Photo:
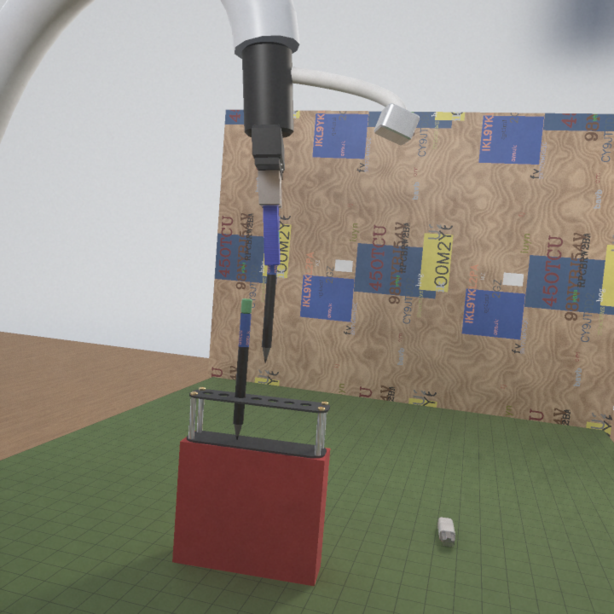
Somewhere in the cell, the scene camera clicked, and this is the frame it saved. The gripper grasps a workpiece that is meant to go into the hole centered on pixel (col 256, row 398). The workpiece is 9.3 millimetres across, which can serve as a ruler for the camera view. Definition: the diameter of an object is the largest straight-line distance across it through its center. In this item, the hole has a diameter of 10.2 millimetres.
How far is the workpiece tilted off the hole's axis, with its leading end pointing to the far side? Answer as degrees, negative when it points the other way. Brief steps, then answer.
If it were straight, the workpiece would be seen about 80° from end-on
It's seen about 83° from end-on
Its top leans 83 - 80 = 3° to the far side, so its leading end points to the near side
So: -3

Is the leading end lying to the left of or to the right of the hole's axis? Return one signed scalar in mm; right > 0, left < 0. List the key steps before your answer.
Leading end at (265, 363), hole at (256, 398)
Gap along the axis ≈ 24.5 mm
Pushed straight in, it lands at (263, 388)
Its miss has a component of 6.3 px right
Scale that way ≈ 1.1 px/mm
Offset = 6.3 / 1.1 = 5.7 mm
So: +5.7

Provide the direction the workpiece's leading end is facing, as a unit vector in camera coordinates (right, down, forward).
[-0.08, 1.00, 0.02]

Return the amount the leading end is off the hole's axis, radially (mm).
43.2 mm
